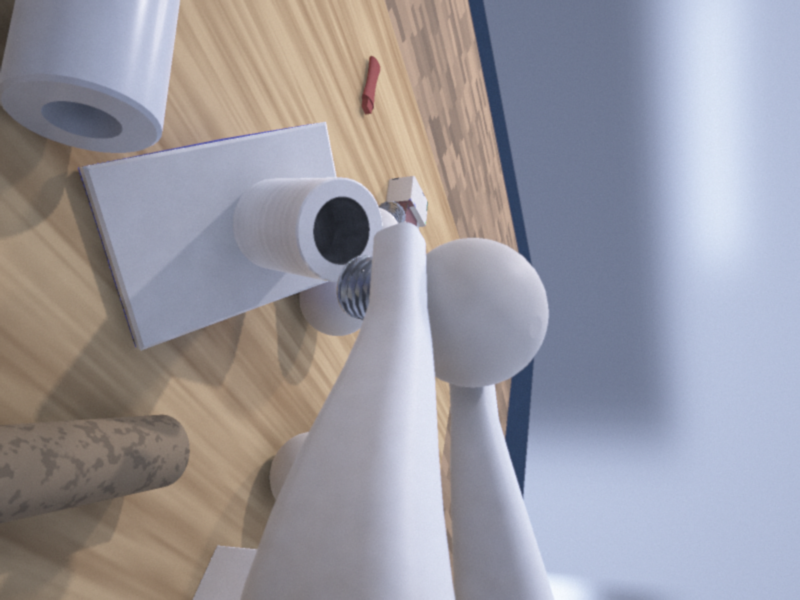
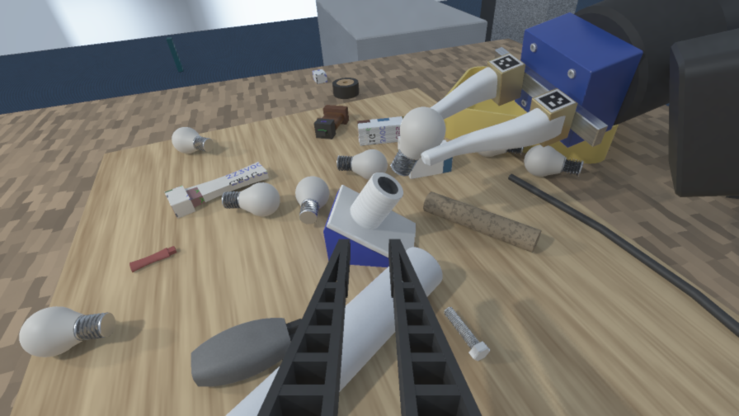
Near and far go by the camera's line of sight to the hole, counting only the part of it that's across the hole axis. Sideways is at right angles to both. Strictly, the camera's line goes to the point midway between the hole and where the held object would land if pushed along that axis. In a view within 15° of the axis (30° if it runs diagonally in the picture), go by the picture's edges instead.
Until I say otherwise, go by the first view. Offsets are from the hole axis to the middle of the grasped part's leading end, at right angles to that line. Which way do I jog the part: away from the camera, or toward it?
toward
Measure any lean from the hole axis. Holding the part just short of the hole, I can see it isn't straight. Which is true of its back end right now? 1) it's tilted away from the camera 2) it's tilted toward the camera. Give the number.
1
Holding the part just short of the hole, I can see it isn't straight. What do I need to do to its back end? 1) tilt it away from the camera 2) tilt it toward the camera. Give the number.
2
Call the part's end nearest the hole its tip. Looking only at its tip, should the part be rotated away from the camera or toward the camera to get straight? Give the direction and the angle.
Away from the camera, 6.6°
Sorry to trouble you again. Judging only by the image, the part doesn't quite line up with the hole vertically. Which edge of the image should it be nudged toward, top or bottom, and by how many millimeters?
Top, 11 mm
